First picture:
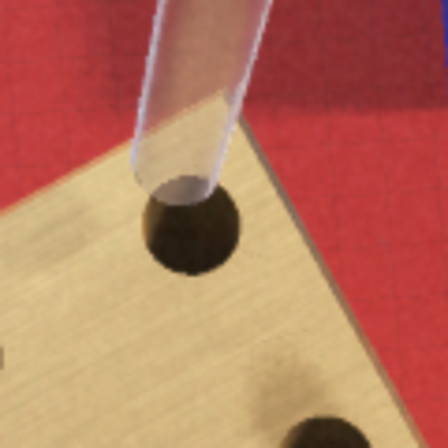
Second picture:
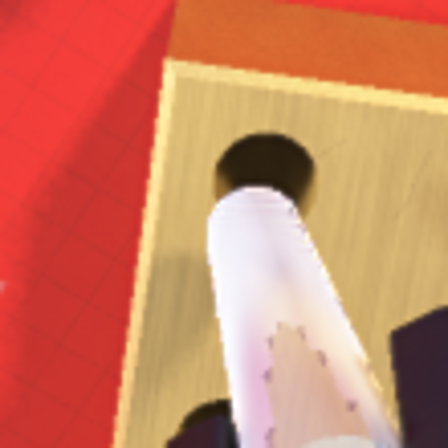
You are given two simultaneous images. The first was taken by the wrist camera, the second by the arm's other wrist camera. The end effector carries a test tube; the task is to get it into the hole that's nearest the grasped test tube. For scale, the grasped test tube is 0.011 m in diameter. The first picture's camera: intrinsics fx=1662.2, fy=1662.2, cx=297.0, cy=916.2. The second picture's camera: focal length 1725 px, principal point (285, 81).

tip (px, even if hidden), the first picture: (175, 164)
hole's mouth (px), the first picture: (191, 225)
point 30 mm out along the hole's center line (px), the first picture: (182, 118)
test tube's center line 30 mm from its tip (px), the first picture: (209, 24)
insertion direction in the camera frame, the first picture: [-0.03, -0.01, 1.00]
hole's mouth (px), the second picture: (265, 182)
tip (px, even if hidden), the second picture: (254, 233)
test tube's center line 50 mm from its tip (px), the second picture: (288, 345)
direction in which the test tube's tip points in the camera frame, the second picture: [-0.08, -0.10, 0.99]
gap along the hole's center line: 16.3 mm
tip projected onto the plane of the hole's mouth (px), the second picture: (254, 187)
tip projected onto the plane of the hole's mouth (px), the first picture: (180, 219)
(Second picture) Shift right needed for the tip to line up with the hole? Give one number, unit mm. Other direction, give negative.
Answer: +1.4
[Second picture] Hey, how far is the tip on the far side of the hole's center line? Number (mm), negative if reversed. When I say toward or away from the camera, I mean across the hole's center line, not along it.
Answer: +0.6
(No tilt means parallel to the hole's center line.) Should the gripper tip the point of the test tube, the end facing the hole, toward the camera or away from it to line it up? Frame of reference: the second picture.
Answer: Toward the camera
